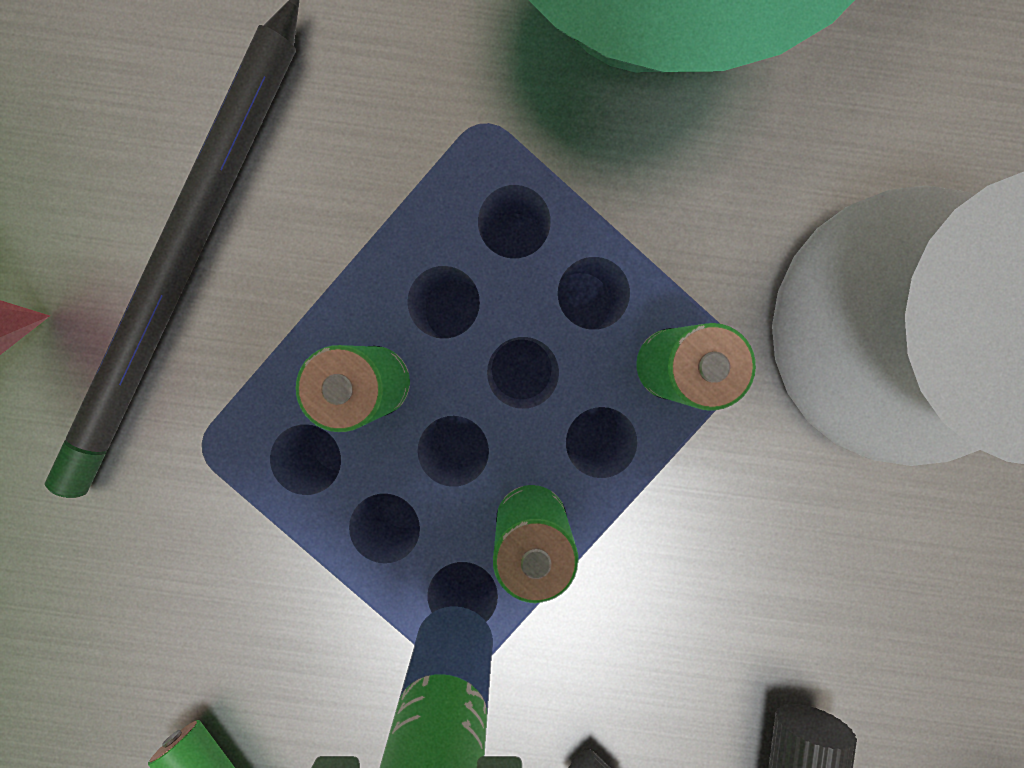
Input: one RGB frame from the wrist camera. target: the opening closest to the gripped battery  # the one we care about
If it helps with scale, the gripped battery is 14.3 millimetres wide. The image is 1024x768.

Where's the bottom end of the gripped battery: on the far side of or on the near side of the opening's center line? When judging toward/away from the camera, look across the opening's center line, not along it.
far side

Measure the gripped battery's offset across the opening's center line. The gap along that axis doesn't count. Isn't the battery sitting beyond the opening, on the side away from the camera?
Yes

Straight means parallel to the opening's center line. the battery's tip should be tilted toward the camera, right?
no

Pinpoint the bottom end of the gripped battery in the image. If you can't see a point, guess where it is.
(455, 640)

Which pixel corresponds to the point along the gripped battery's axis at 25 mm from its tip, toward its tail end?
(436, 742)

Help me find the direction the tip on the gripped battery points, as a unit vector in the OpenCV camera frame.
[0.01, -0.19, 0.98]

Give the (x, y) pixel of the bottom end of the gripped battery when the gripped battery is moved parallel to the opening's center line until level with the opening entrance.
(461, 611)

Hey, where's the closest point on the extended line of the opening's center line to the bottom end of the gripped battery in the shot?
(456, 623)
